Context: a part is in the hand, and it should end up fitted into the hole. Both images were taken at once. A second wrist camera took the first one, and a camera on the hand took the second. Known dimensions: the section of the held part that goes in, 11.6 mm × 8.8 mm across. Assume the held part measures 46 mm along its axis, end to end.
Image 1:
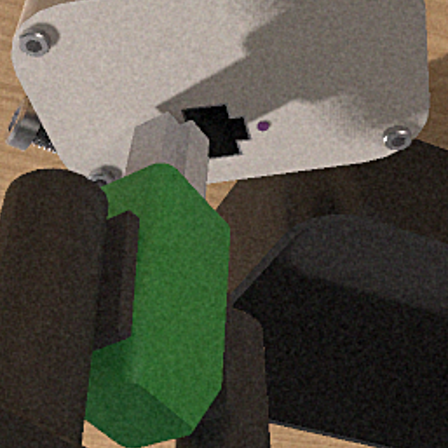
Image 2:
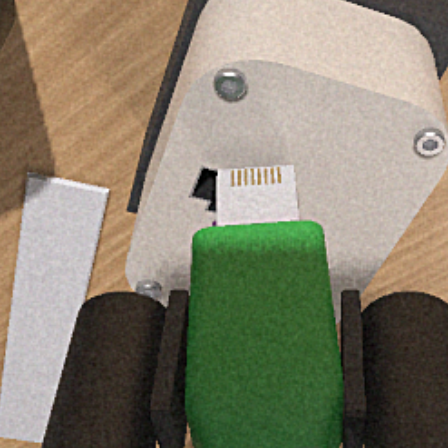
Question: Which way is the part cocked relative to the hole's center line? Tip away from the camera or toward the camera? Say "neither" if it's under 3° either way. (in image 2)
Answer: neither

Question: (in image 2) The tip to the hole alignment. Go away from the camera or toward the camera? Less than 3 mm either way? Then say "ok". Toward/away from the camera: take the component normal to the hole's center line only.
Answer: away

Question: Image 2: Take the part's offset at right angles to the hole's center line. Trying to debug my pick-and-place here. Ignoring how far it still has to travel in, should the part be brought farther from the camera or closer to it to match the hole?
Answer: Farther

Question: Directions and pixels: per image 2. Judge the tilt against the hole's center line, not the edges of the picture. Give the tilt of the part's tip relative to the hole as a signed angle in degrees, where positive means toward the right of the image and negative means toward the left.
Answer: -5°

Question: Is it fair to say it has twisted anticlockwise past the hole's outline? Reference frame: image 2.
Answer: Yes
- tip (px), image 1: (172, 141)
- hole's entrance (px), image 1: (212, 132)
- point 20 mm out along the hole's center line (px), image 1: (211, 232)
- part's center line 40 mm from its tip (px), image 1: (137, 369)
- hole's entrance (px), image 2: (232, 191)
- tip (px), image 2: (256, 181)
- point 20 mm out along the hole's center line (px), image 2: (221, 292)
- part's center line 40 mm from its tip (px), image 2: (267, 423)
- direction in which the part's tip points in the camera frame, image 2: [-0.09, -0.63, 0.77]
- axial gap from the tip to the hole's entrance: 3 mm
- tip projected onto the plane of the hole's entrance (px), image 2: (257, 169)
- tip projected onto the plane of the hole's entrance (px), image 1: (173, 129)

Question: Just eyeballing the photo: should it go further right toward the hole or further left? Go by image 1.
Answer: It should go further right.

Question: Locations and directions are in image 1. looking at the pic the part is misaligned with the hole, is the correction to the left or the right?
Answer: to the right
